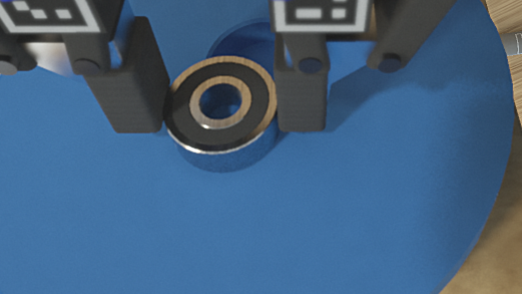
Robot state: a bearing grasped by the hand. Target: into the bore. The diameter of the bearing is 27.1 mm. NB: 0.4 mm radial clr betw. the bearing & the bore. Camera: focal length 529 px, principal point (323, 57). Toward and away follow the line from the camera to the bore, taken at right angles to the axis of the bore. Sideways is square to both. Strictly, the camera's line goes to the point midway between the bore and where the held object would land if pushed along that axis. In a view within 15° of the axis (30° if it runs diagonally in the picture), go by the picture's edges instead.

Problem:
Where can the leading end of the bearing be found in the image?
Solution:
(227, 122)
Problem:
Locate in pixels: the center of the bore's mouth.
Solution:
(257, 58)
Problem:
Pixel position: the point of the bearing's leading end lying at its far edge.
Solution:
(212, 81)
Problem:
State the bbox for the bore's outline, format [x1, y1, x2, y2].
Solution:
[207, 19, 307, 101]
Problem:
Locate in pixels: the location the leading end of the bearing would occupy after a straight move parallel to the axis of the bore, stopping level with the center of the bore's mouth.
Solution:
(229, 125)
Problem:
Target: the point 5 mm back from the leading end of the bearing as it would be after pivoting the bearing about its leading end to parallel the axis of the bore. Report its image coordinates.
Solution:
(222, 112)
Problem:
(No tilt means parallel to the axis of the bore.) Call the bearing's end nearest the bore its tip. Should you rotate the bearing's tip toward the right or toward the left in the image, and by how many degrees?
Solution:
Toward the right, 5°
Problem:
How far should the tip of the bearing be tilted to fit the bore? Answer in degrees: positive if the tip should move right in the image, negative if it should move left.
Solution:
+5°
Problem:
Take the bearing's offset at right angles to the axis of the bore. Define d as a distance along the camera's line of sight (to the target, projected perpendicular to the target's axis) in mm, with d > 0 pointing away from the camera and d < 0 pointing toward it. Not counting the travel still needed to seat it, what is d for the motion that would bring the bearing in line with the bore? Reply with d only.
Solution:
16.5
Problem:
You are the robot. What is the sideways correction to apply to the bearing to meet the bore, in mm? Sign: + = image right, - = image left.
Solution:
+13.6 mm
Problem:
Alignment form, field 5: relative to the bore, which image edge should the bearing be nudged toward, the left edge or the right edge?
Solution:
Right edge
